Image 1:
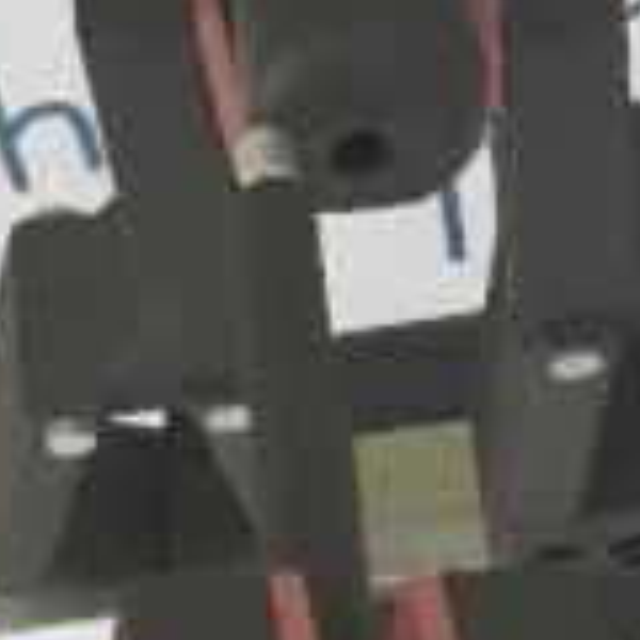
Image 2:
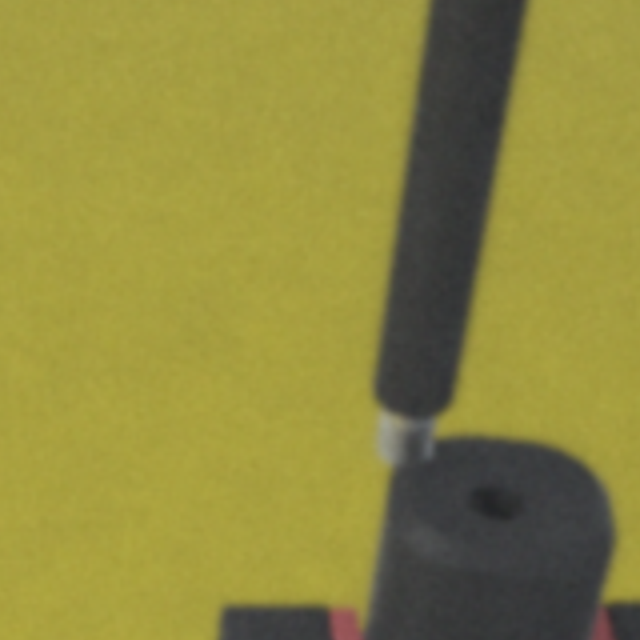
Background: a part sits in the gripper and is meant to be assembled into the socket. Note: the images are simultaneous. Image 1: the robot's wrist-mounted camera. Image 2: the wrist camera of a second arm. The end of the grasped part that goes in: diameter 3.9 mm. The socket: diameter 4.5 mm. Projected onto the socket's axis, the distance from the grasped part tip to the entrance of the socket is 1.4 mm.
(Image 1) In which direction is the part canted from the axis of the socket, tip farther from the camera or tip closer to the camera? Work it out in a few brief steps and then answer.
Tip at [264, 144]
30 mm back along its center line: [306, 531]
If it were straight, that would be at [313, 507]
The difference has a component of 25.2 px farther from the camera
At about 8.96 px/mm, that's 25.2 / 8.96 = 2.8 mm
Its tail end leans asin(2.8 / 30) = 5° that way, so its tip points closer to the camera
Answer: Closer

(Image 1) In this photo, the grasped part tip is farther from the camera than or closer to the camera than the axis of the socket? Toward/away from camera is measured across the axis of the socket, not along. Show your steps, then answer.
Image 1: tip at [264, 144], socket at [360, 153]
Image 2: tip at [403, 451], socket at [497, 502]
Let g be the gap along the axis, d the offset away from image 1's camera, and s the offset to the right in image 1
s ≈ -6.3 mm
In image 1 it looks -1.9 mm out along the axis: 0.75 g + 0.66 d + 0.02 s = -1.9
In image 2 it looks 2.5 mm out along the axis: 0.85 g - 0.5 d + 0.15 s = 2.5
Solving: g = 1.5 mm, d = -4.4 mm
Answer: Closer
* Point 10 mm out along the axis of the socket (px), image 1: [378, 265]
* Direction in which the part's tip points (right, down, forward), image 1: [-0.02, -0.91, 0.41]
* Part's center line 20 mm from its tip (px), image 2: [445, 201]
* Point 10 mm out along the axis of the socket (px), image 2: [523, 378]
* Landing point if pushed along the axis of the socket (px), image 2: [400, 468]
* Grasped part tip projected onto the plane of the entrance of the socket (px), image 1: [262, 128]

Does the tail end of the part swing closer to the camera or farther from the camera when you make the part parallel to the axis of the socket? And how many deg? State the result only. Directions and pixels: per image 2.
6° farther

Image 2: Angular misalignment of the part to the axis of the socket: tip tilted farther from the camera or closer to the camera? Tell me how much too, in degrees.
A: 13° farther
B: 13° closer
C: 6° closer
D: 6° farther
D
